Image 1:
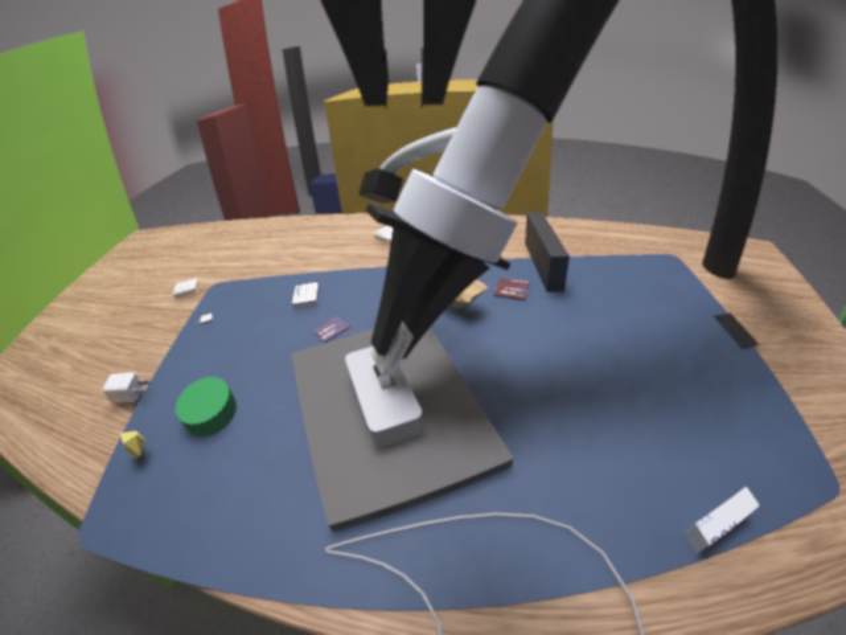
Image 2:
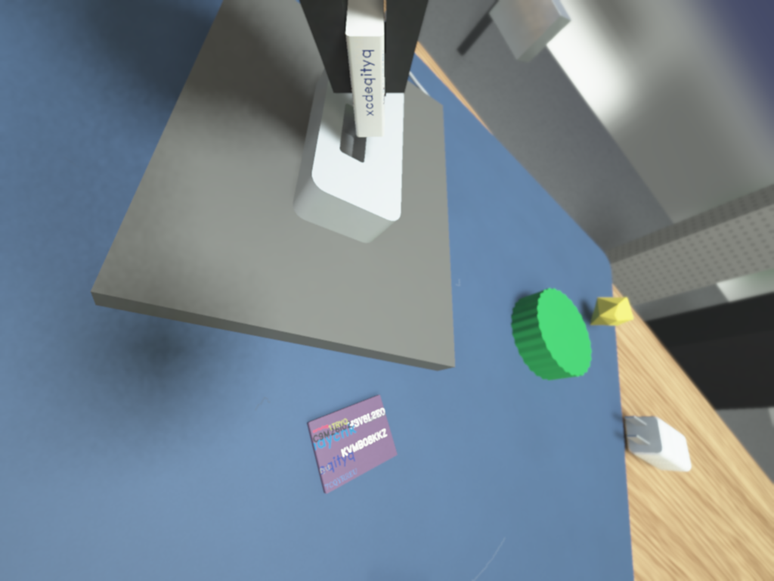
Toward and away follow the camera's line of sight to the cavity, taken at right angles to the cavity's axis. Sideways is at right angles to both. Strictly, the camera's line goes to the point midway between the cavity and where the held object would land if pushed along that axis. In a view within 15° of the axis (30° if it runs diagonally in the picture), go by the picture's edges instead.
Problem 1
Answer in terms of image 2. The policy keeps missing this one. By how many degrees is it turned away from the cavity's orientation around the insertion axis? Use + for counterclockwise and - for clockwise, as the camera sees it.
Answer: 3.2°
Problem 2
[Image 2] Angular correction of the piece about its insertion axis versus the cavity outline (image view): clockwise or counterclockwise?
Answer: clockwise
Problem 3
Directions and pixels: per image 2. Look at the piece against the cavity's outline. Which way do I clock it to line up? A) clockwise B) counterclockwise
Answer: A
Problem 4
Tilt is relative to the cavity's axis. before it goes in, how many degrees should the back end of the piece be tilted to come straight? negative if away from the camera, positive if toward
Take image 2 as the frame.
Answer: -15.5°
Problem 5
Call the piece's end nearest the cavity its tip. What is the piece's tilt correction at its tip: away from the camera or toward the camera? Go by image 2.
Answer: The tip needs 15.5° toward the camera.
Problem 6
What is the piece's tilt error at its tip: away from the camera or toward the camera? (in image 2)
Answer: The tip is off by 15.5° away from the camera.
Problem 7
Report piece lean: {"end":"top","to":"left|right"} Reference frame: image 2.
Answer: {"end":"top","to":"left"}
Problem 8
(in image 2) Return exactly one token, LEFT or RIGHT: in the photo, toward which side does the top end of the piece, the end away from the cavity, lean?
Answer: LEFT
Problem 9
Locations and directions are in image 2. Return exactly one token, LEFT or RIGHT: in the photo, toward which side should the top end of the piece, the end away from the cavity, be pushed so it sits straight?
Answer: RIGHT
